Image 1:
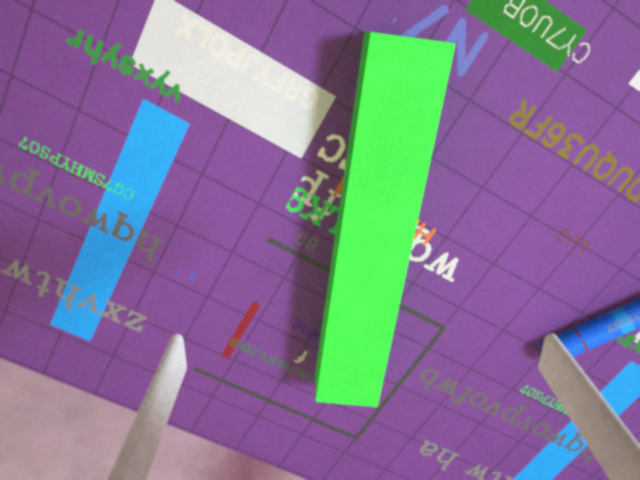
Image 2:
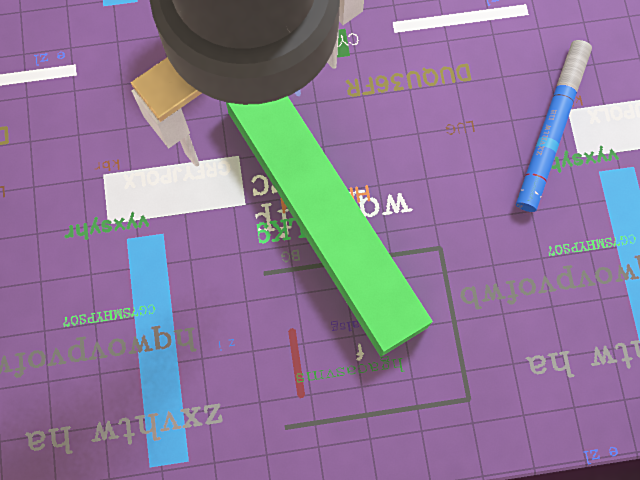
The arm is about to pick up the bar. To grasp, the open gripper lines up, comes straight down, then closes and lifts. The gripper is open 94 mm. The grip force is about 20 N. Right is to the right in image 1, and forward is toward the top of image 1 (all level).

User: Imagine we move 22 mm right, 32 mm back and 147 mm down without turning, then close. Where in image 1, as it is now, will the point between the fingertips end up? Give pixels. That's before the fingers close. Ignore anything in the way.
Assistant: (377, 237)

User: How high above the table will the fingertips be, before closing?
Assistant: 22 mm

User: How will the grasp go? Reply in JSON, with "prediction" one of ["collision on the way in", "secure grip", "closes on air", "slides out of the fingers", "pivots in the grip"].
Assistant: {"prediction": "secure grip"}
